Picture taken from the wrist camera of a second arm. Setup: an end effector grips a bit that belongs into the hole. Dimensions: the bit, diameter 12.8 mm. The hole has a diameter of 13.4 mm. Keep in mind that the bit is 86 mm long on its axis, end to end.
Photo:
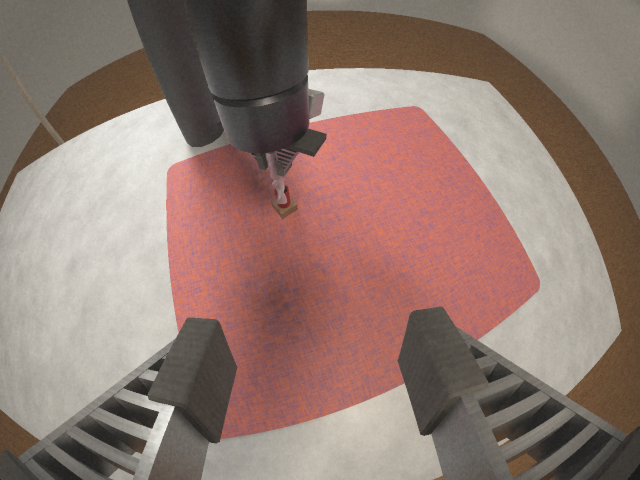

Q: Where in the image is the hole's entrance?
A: (281, 189)

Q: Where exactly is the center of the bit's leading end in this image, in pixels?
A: (281, 202)

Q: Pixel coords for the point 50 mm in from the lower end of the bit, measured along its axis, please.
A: (276, 174)

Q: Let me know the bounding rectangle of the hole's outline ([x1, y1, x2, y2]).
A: [276, 185, 287, 194]

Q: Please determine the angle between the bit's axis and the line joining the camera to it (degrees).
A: 34.8°

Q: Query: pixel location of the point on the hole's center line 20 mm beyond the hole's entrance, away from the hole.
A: (279, 179)

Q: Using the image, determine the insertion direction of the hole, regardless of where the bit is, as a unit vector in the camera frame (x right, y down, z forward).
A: [0.01, 0.46, 0.89]

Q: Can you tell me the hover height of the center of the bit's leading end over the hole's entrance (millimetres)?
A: 0 mm

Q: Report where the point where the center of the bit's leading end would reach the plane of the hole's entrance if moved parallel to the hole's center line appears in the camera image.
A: (281, 202)

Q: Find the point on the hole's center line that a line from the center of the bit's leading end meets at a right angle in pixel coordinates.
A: (281, 189)

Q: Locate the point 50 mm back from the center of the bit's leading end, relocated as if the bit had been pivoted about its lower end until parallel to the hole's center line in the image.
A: (276, 174)

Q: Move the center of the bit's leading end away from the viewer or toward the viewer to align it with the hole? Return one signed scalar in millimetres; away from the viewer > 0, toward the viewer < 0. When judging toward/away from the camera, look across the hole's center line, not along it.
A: +18
